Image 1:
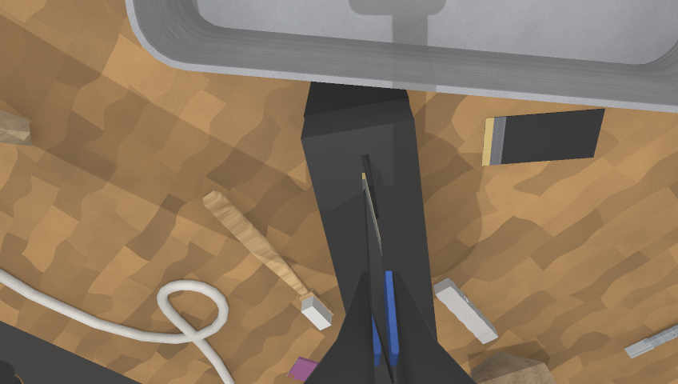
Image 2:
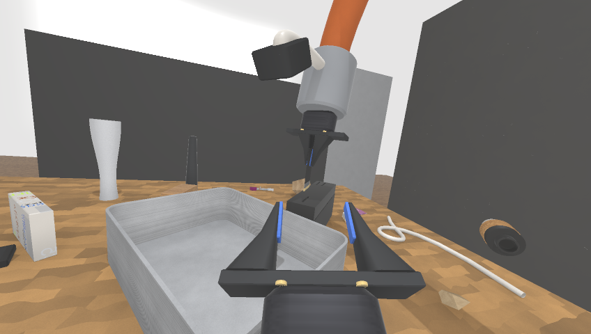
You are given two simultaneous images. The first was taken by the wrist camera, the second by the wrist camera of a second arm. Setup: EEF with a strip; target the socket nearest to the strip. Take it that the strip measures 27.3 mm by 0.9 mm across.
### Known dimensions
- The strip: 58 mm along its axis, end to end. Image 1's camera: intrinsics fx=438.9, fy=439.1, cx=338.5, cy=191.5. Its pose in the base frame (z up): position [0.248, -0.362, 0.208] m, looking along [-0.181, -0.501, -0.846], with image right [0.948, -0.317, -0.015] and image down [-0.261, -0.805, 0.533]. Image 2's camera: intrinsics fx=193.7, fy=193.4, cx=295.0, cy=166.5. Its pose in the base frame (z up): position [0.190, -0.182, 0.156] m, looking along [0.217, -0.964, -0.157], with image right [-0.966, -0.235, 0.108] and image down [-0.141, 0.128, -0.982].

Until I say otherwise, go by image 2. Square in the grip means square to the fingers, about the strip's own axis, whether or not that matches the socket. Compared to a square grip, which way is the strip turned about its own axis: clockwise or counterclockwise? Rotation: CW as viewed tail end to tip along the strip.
Counterclockwise
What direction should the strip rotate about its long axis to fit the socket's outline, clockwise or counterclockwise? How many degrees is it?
3 deg clockwise
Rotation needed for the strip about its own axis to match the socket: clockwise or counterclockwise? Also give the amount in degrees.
3 deg clockwise
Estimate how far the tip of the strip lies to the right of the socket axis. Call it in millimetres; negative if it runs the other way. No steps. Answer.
-1
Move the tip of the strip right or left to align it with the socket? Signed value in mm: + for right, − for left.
1
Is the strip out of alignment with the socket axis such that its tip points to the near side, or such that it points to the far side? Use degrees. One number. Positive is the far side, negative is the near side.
0
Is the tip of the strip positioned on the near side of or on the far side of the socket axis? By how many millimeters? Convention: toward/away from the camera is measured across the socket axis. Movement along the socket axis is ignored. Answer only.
2 mm to the near side
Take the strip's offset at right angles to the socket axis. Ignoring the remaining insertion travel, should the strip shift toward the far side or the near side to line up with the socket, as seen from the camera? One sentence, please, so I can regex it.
It should shift toward the far side.
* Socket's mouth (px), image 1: [370, 188]
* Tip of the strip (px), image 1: [371, 206]
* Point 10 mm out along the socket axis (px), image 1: [372, 203]
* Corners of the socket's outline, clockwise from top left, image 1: [361, 155], [368, 154], [379, 218], [373, 219]
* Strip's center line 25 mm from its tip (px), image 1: [375, 254]
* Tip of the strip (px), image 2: [306, 188]
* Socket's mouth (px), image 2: [305, 199]
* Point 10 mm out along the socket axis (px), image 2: [306, 192]
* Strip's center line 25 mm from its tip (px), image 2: [308, 171]
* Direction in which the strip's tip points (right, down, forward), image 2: [-0.11, 0.98, 0.16]
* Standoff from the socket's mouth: 16 mm
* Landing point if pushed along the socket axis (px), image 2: [305, 199]
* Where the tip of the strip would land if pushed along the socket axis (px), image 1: [369, 183]
